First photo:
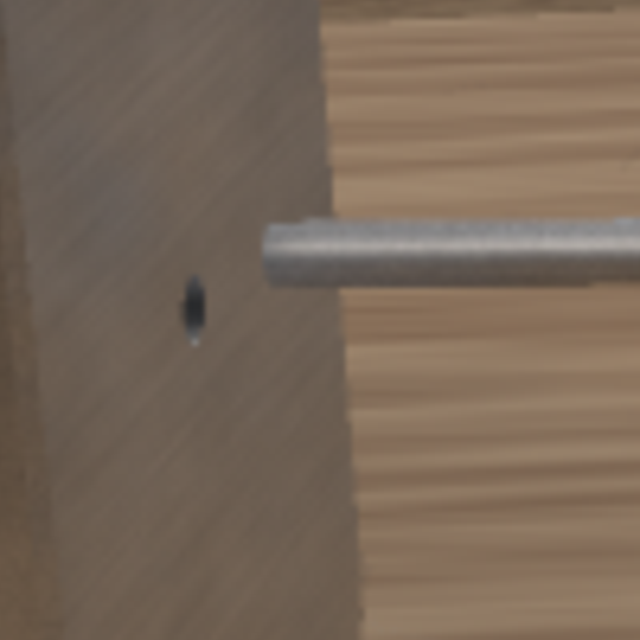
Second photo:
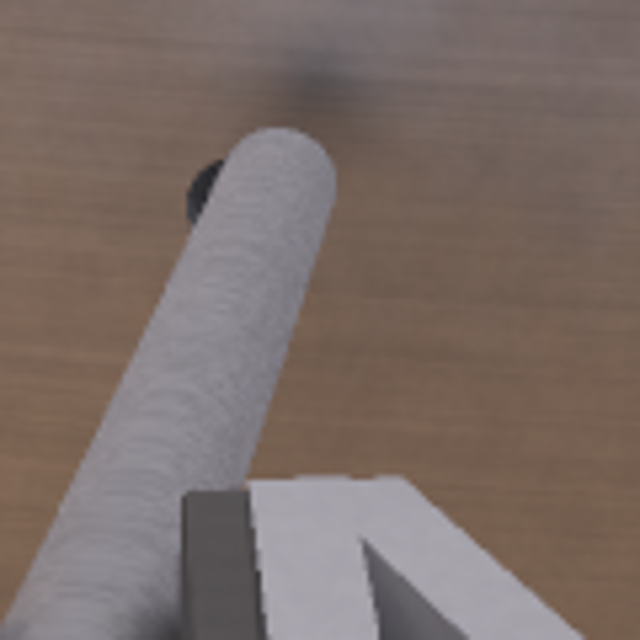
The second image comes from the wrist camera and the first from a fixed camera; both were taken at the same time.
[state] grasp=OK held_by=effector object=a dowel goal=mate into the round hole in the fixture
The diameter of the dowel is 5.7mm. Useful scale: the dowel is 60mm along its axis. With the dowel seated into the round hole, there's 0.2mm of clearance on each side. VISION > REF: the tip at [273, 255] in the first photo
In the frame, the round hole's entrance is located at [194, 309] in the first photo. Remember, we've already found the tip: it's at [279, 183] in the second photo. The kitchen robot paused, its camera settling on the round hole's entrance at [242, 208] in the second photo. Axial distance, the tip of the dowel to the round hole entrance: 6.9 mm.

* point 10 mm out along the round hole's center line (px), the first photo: [303, 313]
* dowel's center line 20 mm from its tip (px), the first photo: [492, 253]
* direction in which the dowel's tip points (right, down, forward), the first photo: [-0.96, -0.03, 0.28]
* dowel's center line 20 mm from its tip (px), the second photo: [220, 332]
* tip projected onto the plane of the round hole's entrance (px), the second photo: [293, 135]
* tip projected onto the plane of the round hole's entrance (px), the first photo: [198, 253]
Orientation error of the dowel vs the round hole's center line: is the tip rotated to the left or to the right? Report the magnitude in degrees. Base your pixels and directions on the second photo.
2 deg right
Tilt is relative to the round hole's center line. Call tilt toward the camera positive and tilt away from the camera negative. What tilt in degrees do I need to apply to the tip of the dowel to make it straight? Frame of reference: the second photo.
+2°
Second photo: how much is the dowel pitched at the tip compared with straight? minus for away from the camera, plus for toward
-2°
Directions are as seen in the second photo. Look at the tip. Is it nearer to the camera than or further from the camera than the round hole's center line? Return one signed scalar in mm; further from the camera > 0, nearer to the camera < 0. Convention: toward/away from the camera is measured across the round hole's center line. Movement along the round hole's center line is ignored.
-4.8
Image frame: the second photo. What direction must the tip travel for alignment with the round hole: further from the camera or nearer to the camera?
further
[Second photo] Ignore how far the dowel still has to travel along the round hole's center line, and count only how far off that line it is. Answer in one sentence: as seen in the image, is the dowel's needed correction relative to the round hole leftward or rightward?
Its needed correction is leftward.
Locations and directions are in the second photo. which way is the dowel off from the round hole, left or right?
right
